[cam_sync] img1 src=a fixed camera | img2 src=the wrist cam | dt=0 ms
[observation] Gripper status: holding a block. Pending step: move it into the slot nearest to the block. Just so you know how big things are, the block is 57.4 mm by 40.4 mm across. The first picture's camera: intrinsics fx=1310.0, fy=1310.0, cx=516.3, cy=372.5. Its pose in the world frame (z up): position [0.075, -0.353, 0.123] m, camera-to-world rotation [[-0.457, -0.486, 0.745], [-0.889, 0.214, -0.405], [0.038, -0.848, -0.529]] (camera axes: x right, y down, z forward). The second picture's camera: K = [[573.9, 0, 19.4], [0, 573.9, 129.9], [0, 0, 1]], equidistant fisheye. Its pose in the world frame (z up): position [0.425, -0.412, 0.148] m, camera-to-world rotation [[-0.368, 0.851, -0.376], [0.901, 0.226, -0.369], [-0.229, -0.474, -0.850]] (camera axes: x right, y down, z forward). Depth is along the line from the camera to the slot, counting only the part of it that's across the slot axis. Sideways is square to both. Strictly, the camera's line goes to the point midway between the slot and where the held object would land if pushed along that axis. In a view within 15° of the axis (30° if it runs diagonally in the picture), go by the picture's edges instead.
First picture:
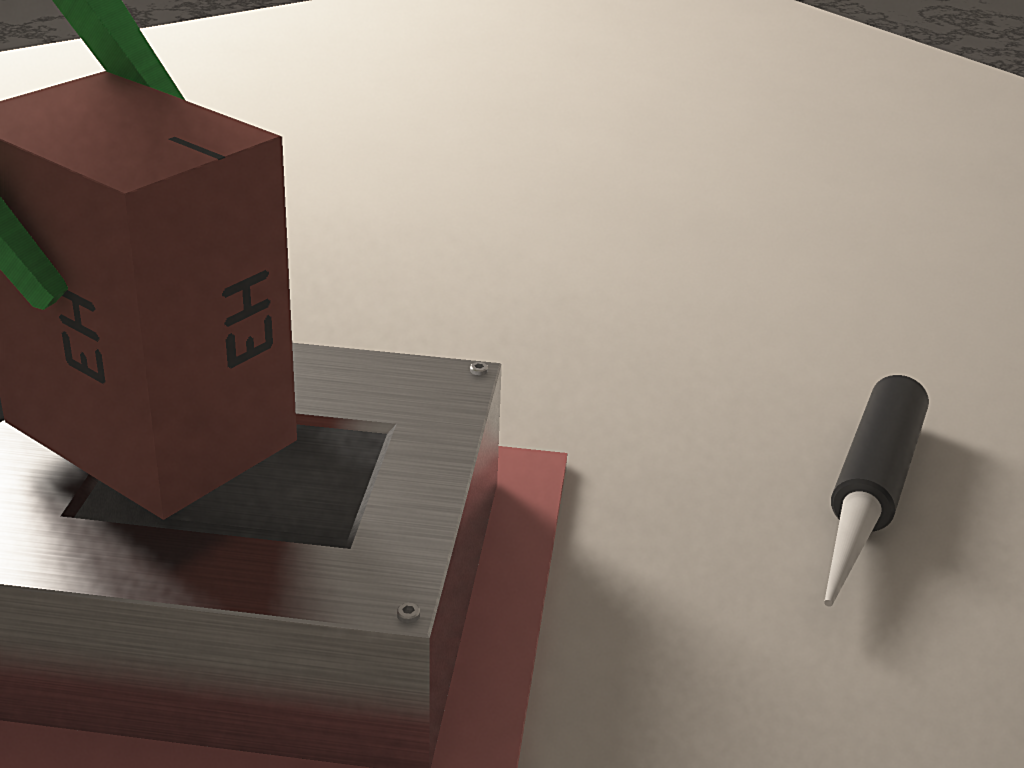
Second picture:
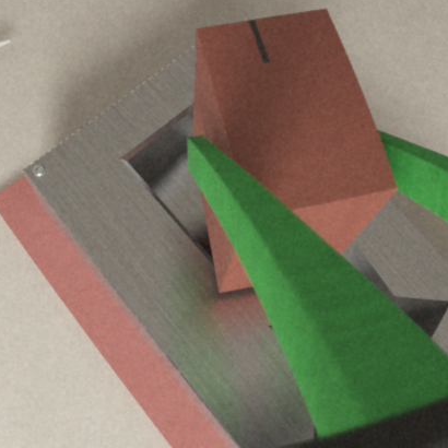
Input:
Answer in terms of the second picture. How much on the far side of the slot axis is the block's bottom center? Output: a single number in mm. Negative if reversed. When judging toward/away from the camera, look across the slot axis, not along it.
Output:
-11.0
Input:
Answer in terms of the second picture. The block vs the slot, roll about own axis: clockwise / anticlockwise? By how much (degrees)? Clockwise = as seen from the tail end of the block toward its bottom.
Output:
30 deg clockwise
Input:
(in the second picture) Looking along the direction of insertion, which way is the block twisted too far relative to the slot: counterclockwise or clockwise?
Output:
clockwise
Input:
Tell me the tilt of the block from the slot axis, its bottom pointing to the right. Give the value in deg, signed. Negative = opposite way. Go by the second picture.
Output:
1
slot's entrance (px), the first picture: [237, 467]
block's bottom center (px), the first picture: [150, 431]
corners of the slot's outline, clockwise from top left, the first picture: [146, 402], [387, 427], [343, 542], [72, 512]
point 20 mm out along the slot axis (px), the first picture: [231, 397]
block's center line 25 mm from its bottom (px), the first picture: [140, 342]
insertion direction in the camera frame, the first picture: [-0.04, 0.85, 0.53]
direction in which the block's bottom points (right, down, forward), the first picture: [-0.05, 0.85, 0.53]
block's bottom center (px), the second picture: [257, 209]
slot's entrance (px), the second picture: [219, 179]
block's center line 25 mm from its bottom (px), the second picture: [266, 183]
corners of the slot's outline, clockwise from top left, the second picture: [126, 159], [209, 95], [313, 200], [228, 275]
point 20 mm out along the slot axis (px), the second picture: [223, 157]
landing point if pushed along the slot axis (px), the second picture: [254, 216]
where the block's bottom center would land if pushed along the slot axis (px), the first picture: [154, 458]
